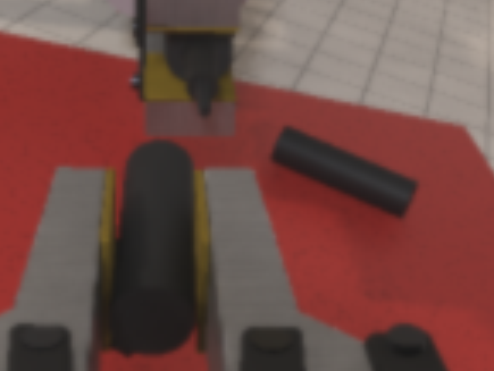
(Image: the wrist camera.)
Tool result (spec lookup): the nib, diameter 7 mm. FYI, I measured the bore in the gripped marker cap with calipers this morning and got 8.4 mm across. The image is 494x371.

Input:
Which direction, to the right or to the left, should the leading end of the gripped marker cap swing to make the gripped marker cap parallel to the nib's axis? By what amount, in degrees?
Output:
left, 2°
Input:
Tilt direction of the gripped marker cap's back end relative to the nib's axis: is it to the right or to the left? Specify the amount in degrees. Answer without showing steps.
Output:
left, 2°
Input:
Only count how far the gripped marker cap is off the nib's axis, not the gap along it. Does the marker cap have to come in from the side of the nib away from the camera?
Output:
Yes
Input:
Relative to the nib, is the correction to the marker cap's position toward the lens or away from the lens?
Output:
Toward the lens
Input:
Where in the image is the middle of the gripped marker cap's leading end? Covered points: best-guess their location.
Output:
[159, 169]
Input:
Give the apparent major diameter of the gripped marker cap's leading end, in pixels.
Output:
70 px
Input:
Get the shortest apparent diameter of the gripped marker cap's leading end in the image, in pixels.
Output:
60 px
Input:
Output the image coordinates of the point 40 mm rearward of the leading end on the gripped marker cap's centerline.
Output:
[151, 309]
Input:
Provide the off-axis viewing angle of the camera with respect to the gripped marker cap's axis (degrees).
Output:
29°
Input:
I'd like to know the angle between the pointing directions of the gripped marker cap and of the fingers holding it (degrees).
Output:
5°
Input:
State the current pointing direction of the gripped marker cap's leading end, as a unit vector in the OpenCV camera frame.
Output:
[0.04, -0.37, 0.93]
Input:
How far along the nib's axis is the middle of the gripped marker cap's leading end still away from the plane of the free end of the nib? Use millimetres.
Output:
15.2 mm
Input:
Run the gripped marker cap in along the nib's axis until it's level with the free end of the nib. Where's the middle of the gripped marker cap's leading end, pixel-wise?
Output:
[159, 127]
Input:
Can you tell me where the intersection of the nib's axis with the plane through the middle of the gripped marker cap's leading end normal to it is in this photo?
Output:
[208, 153]
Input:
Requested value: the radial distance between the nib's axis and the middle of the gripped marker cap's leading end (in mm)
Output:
8.8 mm
